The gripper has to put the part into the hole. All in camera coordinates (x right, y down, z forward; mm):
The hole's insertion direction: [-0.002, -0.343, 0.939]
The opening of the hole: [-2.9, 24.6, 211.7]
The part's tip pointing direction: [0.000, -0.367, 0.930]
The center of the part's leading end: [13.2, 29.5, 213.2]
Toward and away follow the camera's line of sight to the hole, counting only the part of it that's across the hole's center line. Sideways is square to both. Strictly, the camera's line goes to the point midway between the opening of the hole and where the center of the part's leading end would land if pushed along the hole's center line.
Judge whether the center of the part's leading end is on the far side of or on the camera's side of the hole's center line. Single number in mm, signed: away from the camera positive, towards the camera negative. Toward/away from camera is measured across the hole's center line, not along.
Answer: 6
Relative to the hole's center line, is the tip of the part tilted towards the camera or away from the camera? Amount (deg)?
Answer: towards, 1°
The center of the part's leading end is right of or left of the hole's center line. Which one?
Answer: right
